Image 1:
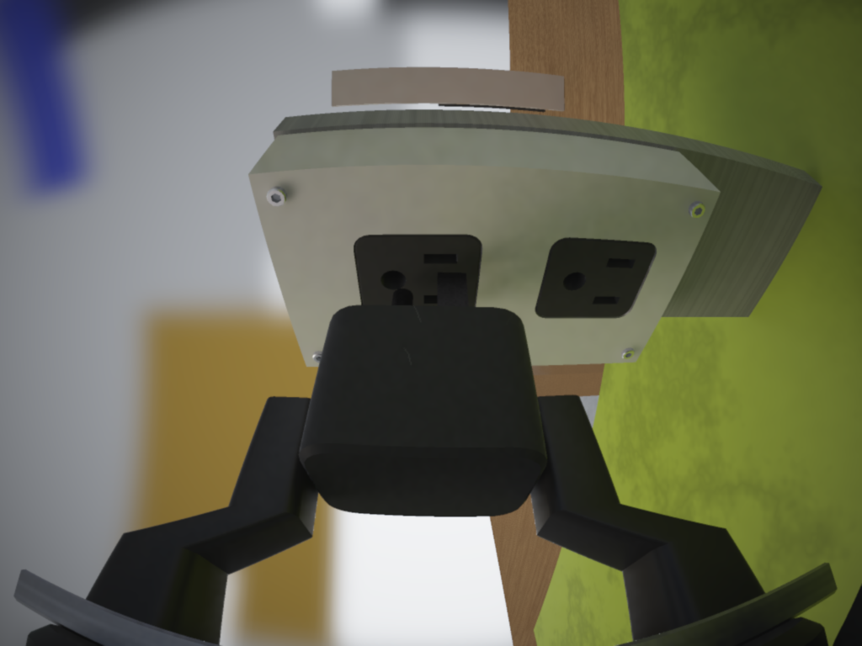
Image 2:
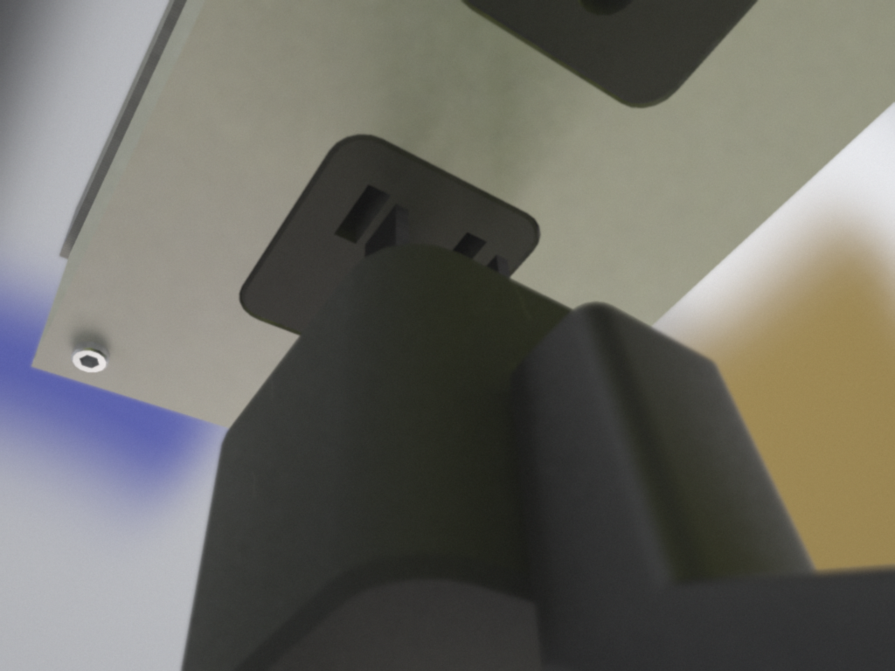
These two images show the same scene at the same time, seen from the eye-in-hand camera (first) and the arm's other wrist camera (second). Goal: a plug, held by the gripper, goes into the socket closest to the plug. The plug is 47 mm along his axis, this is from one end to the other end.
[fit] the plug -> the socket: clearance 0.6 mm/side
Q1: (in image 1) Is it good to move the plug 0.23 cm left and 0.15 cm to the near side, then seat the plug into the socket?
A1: Not yet. Swing the plug's tail end 2° to the far side, pivoting on its leading end. Then make that move, and push it straight in.
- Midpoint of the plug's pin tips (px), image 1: (428, 295)
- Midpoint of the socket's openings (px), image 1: (418, 280)
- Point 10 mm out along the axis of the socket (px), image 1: (418, 310)
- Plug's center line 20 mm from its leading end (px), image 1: (426, 361)
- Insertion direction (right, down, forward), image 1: [-0.02, -0.73, 0.68]
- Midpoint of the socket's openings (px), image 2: (387, 268)
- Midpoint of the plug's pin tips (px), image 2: (411, 280)
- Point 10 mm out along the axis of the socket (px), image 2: (391, 329)
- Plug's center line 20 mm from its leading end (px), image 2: (414, 420)
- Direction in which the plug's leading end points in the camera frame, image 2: [-0.04, -0.71, 0.70]
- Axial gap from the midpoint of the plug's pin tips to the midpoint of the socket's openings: 0.36 cm
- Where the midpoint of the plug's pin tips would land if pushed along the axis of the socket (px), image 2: (409, 259)
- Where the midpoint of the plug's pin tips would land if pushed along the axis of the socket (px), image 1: (428, 284)
